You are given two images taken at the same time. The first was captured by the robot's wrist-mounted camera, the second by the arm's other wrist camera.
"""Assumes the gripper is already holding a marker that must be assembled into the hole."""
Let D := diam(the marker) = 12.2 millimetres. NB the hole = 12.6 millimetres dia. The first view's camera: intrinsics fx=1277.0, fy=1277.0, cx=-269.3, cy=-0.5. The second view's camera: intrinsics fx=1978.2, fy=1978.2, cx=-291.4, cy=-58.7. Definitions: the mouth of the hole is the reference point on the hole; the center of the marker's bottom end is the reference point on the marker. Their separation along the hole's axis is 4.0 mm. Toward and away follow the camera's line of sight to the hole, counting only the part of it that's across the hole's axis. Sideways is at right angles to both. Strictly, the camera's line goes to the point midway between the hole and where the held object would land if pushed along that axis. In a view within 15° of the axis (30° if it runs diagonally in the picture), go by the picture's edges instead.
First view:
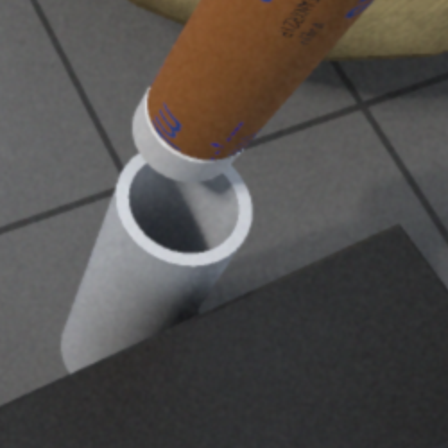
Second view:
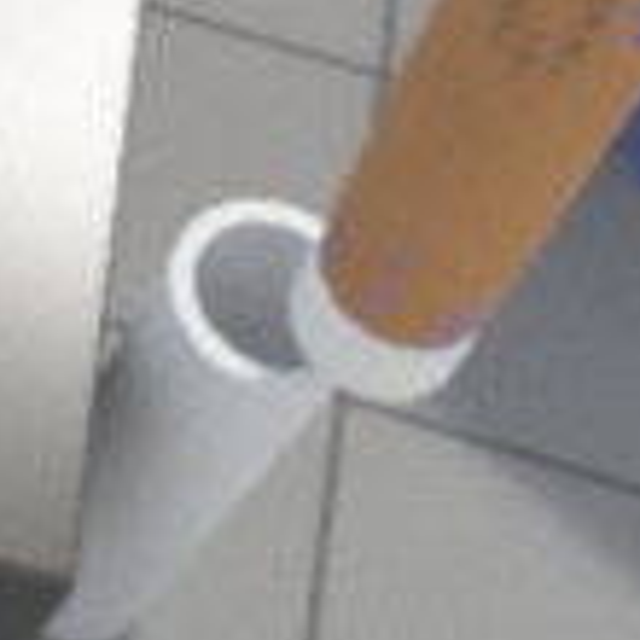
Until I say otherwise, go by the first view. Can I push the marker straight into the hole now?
Not yet. Swing the marker's upper end 4° left and 3° to the far side, pivoting on its leading end. Shift the marker 0.003 m right and 0.006 m to the near side. Then guide it straight in.
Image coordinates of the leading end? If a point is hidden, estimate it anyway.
[183, 135]
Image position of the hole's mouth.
[183, 202]
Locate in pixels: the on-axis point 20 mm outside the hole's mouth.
[217, 133]
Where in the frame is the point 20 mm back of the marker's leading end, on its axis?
[228, 72]
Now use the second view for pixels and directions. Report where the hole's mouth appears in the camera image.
[273, 293]
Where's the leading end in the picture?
[372, 327]
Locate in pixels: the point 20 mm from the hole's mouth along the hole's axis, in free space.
[364, 166]
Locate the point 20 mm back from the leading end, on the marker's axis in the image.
[450, 194]
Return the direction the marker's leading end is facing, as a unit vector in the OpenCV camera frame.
[0.02, 0.59, 0.81]
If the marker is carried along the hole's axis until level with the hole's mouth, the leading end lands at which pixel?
[353, 349]
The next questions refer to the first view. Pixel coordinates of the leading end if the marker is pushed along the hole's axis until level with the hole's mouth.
[177, 148]
